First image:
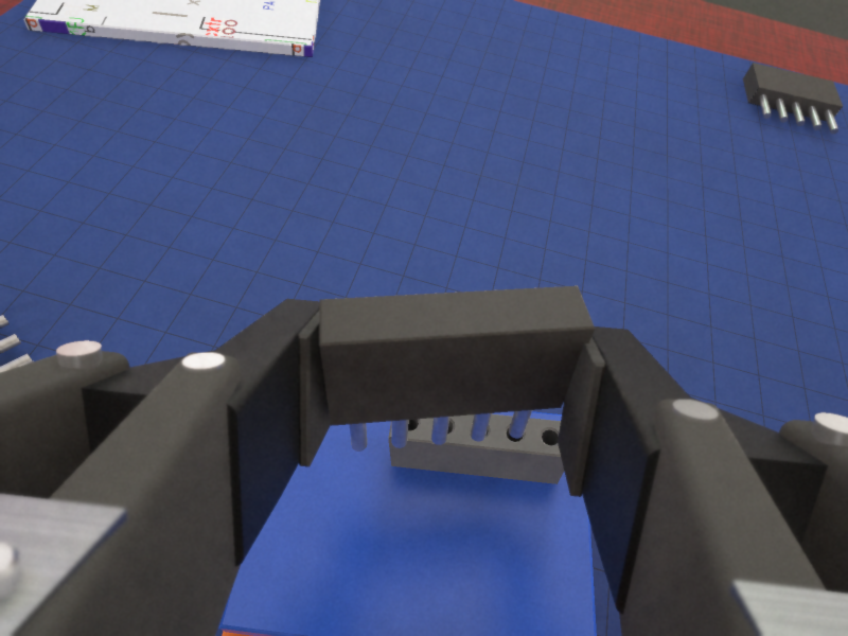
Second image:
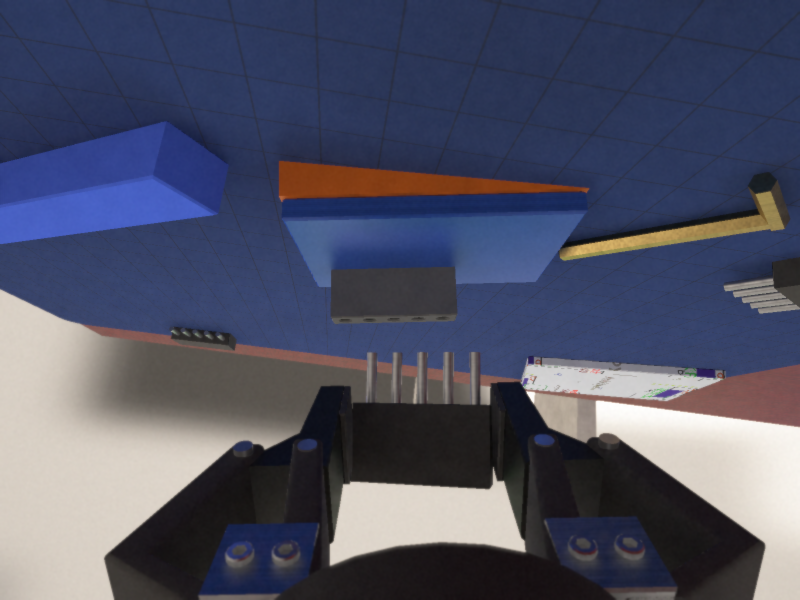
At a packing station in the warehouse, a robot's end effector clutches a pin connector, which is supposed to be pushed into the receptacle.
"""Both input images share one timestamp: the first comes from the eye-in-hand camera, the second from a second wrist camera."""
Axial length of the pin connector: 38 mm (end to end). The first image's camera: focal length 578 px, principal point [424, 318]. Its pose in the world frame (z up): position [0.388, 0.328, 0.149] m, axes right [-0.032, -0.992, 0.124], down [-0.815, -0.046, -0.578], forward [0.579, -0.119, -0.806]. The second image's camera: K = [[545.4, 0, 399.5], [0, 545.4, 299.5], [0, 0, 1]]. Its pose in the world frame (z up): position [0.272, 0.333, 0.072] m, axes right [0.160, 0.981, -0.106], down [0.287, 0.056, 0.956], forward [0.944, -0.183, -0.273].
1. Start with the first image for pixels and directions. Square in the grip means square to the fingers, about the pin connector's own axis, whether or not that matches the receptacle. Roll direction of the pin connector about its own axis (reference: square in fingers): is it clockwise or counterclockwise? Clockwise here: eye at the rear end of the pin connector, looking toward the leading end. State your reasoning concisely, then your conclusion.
Across its leading end, its midline runs from [351, 445] to [523, 430]
Square in the fingers, that would run from [353, 426] to [525, 448]
So it's rolled about 13° counterclockwise
Final answer: counterclockwise
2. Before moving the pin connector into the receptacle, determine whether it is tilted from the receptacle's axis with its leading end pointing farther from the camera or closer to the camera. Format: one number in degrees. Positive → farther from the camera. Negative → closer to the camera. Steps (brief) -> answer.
If it were straight, the pin connector would be seen about 25° from end-on
It's seen about 29° from end-on
Its rear end leans 29 - 25 = 4° farther from the camera, so its leading end points closer to the camera
Final answer: -4
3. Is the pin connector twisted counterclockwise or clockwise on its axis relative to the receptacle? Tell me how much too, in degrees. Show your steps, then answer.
Across its leading end, its midline runs from [351, 445] to [523, 430]
Matched to the receptacle, that would run from [353, 427] to [525, 448]
So it's rolled about 13° counterclockwise
Final answer: 13° counterclockwise
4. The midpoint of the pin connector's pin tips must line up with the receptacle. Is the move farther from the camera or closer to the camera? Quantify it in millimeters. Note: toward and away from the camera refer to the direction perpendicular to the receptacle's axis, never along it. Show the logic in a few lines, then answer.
The first image: leading end at [438, 437], receptacle at [479, 429]
The second image: leading end at [422, 352], receptacle at [394, 319]
Let g be the gap along the axis, d the offset away from the first image's camera, and s the offset to the right in the first image
s ≈ -8.4 mm
In the first image it looks -3.2 mm out along the axis: 0.44 g + 0.9 d + 0.06 s = -3.2
In the second image it looks 10.3 mm out along the axis: 0.97 g + 0.24 d = 10.3
Solving: g = 12.9 mm, d = -9.3 mm
Final answer: 9.3 mm farther
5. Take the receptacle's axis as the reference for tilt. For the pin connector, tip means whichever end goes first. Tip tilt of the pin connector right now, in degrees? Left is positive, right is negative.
+2°
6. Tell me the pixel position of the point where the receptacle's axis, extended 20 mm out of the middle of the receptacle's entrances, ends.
[487, 385]
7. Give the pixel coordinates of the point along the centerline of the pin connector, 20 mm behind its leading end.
[446, 381]
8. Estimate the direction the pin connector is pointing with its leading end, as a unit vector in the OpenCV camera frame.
[-0.05, 0.65, 0.76]
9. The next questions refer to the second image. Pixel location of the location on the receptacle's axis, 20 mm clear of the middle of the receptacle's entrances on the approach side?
[395, 380]
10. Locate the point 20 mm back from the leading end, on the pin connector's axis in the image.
[421, 419]
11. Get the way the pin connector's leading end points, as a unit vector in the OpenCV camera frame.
[0.02, -0.98, 0.20]
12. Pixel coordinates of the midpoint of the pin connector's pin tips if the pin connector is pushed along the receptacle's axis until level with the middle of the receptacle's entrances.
[421, 311]
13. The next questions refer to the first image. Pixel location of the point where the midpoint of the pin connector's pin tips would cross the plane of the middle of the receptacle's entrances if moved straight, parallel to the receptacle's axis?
[437, 463]
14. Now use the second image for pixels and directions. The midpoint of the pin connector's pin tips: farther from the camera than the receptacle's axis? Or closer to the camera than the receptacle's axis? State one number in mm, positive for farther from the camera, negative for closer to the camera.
-9.0
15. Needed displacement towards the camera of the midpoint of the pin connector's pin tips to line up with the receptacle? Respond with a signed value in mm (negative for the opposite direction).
-9.0
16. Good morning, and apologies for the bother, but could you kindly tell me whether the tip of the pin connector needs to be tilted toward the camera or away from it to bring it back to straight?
Away
